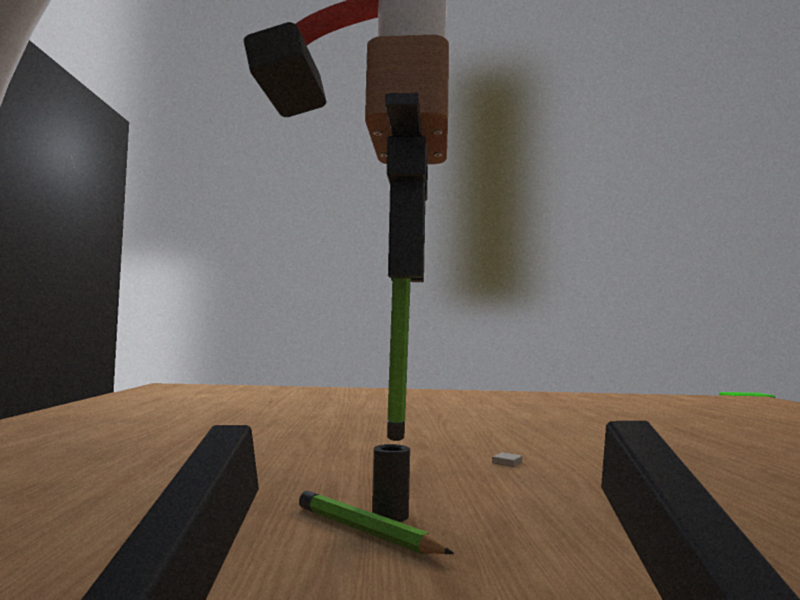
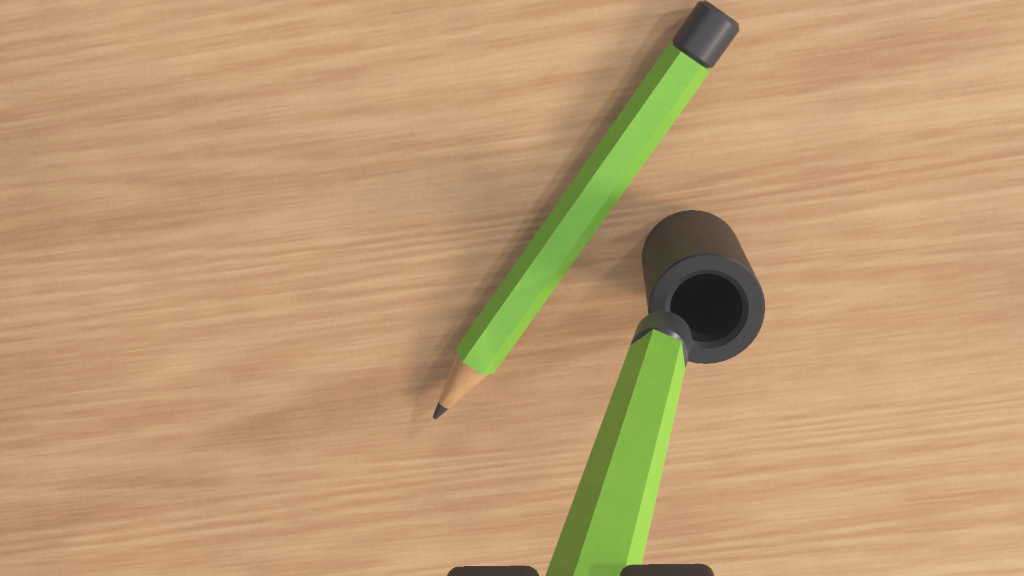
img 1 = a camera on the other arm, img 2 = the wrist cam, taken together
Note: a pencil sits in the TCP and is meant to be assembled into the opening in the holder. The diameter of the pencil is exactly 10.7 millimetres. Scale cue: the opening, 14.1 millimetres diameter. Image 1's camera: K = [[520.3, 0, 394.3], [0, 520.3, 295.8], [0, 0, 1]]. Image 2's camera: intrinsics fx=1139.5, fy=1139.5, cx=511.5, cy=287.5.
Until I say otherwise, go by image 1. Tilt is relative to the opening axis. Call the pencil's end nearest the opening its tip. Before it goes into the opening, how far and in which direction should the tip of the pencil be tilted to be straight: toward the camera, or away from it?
9° toward the camera

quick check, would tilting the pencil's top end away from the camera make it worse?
no

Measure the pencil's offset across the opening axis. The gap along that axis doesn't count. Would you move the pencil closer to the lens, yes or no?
No

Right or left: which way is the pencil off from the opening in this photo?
It's off to the right.
